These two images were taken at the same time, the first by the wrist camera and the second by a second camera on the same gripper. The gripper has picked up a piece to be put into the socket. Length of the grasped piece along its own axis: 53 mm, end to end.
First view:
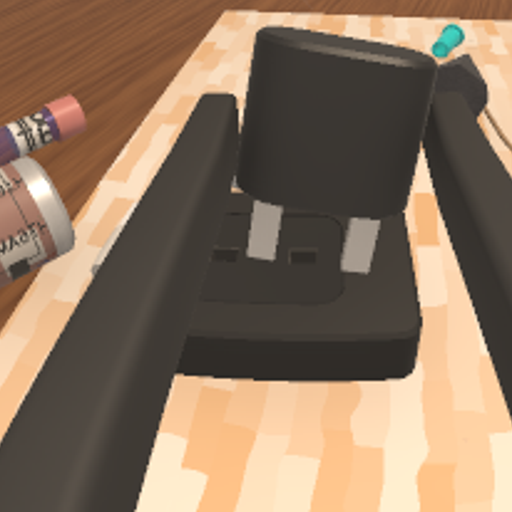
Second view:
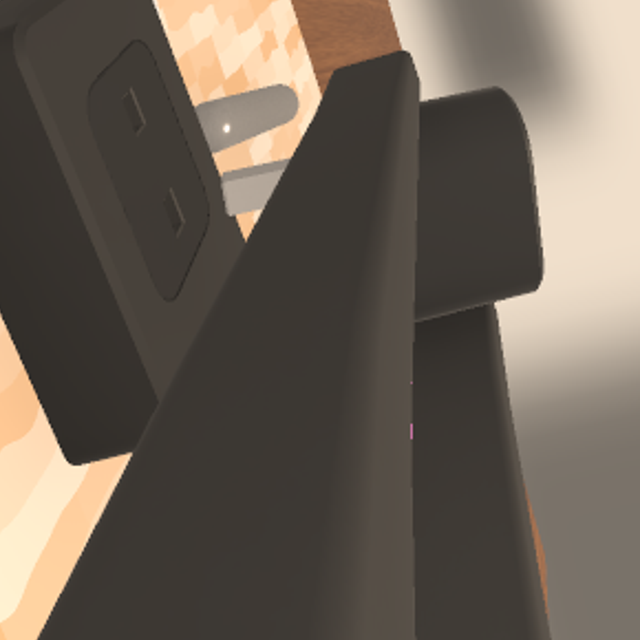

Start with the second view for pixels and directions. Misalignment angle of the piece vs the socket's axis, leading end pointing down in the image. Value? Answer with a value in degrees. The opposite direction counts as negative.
-3
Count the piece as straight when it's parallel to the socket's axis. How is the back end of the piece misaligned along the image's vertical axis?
Tilted down
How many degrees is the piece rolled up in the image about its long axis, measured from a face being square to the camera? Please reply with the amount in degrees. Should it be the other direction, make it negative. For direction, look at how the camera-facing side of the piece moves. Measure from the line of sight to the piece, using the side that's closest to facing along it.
-29
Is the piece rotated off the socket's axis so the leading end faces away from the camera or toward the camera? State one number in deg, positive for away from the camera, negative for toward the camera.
-19
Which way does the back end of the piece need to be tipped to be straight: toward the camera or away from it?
The back end needs to be tipped toward the camera.
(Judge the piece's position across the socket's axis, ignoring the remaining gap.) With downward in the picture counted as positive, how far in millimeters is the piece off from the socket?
+19.1 mm
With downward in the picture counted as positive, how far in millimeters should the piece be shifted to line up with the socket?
-19.1 mm
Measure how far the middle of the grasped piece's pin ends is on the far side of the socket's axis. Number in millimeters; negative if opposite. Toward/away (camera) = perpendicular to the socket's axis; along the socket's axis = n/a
-10.1
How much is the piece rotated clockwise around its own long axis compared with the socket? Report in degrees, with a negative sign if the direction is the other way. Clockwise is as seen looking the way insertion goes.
0
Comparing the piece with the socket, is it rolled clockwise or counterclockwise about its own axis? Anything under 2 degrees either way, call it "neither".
neither
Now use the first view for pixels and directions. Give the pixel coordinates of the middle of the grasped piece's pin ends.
(307, 262)
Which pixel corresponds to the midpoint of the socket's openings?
(263, 255)
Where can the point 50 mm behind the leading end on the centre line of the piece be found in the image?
(346, 58)
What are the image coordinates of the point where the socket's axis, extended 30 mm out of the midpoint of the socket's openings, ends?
(254, 171)
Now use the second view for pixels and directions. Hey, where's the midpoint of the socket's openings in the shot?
(154, 162)
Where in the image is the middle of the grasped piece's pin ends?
(233, 252)
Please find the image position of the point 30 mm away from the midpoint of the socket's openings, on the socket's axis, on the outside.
(299, 121)
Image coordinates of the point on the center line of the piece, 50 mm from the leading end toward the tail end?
(502, 190)
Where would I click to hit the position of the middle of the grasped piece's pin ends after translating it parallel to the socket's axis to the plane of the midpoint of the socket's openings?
(151, 274)
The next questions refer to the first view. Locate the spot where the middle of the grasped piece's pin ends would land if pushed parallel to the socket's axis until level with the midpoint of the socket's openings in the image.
(309, 303)
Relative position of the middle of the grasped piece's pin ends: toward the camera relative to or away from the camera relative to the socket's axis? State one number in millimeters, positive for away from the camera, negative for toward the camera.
-18.7
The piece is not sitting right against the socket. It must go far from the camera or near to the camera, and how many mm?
Far from the camera, by 18.7 mm.
